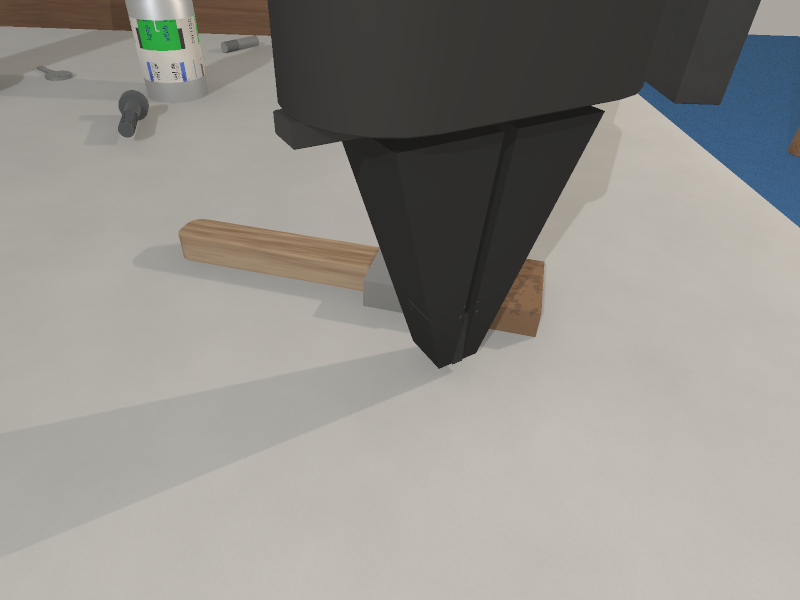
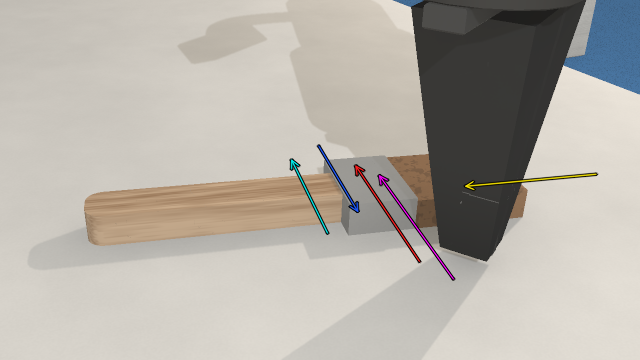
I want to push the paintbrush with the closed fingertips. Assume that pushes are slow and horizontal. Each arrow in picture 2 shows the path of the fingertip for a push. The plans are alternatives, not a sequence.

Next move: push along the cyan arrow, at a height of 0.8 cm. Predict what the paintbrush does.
It slides, and turns clockwise by about 25° (seen from above).

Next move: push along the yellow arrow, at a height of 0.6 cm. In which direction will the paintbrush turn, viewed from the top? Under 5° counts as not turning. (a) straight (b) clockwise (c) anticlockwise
a
